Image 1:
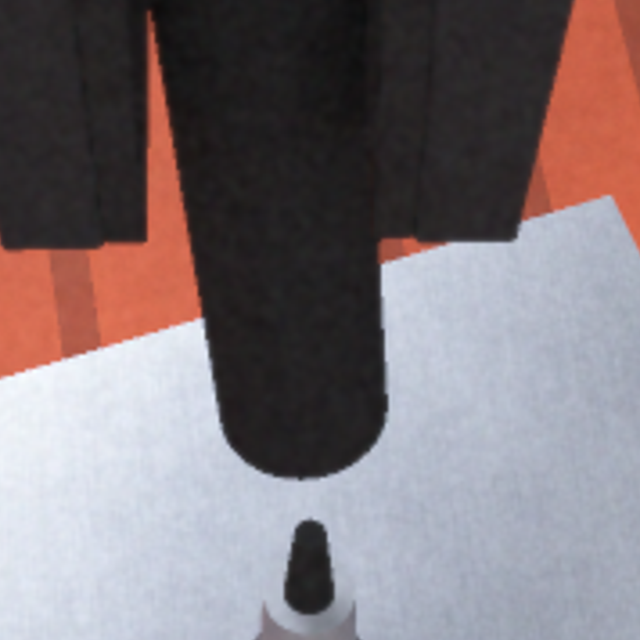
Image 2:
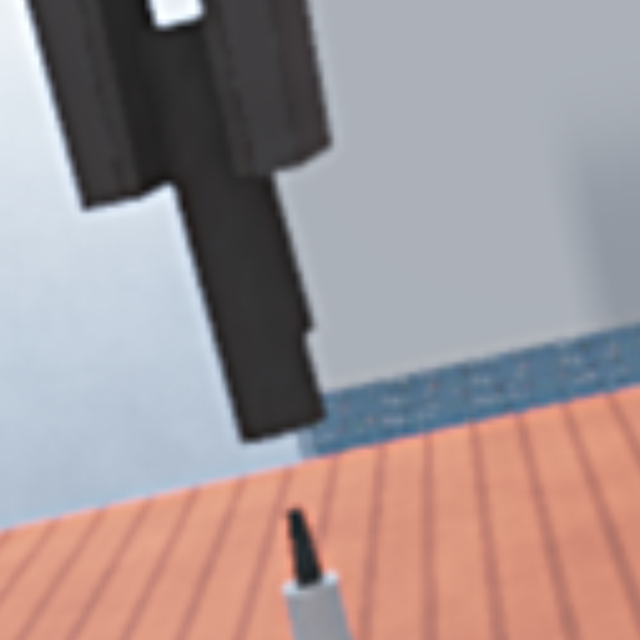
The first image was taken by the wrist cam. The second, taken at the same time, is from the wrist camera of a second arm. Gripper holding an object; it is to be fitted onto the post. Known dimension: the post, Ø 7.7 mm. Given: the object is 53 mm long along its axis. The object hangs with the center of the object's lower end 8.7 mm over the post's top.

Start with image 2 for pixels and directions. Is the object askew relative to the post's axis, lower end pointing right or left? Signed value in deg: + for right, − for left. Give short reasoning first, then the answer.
Lower end at [284, 431]
50 mm back along its center line: [182, 50]
If it were straight, that would be at [200, 44]
The difference has a component of 18.8 px left
At about 8.02 px/mm, that's 18.8 / 8.02 = 2.3 mm
Its top leans asin(2.3 / 50) = 3° that way, so its lower end points right
So: +3
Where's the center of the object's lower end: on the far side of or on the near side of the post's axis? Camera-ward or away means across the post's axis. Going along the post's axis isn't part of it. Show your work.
Image 2: lower end at [284, 431], post at [294, 509]
Image 1: lower end at [303, 410], post at [310, 534]
Let g be the gap along the axis, d the offset away from image 2's camera, and s the offset to the right in image 2
s ≈ 0.9 mm
In image 2 it looks 9.7 mm out along the axis: 0.97 g + 0.25 d = 9.7
In image 1 it looks 8.3 mm out along the axis: 0.45 g + 0.85 d + 0.27 s = 8.3
Solving: g = 8.8 mm, d = 4.8 mm
So: Far side
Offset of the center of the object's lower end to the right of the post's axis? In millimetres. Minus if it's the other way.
+0.9
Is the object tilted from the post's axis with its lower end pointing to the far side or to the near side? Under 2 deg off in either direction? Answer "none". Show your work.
If it were straight, the object would be seen about 78° from end-on
It's seen about 83° from end-on
Its top leans 83 - 78 = 5° to the far side, so its lower end points to the near side
So: Near side
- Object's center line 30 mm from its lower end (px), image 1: [270, 111]
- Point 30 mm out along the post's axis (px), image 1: [314, 301]
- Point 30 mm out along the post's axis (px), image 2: [242, 273]
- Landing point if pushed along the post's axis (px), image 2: [299, 498]
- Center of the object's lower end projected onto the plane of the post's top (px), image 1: [302, 472]
